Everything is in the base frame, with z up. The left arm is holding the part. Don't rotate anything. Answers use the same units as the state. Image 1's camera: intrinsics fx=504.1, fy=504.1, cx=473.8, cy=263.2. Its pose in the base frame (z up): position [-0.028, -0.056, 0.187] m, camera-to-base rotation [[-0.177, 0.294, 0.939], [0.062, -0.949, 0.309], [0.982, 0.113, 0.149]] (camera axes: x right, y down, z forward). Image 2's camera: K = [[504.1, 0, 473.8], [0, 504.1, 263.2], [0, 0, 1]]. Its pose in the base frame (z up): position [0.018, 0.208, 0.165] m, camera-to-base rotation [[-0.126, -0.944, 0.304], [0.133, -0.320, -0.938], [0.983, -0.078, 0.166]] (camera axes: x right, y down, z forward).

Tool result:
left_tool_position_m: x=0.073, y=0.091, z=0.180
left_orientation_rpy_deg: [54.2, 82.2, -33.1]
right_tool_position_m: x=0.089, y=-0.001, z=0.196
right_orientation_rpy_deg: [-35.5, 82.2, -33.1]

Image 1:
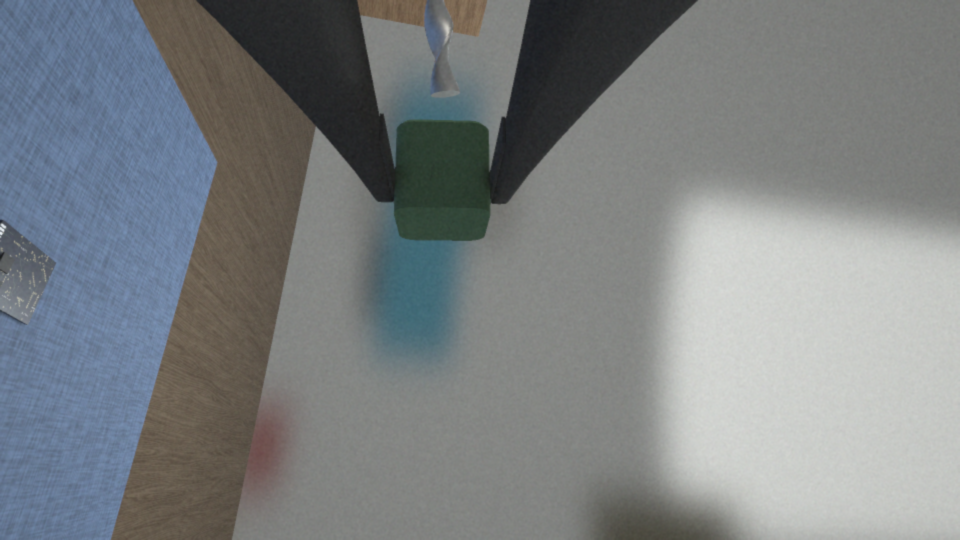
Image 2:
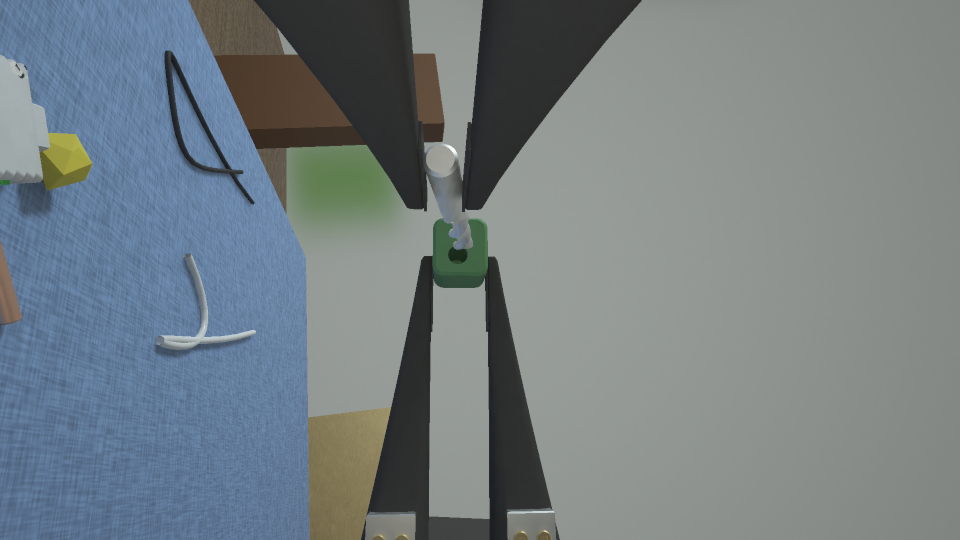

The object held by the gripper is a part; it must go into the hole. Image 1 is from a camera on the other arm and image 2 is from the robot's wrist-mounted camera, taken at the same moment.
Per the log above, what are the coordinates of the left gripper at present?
x=0.073, y=0.091, z=0.180
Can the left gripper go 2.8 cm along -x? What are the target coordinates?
x=0.045, y=0.091, z=0.180
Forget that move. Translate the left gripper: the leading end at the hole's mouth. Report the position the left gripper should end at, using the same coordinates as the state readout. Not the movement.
x=0.073, y=0.079, z=0.179
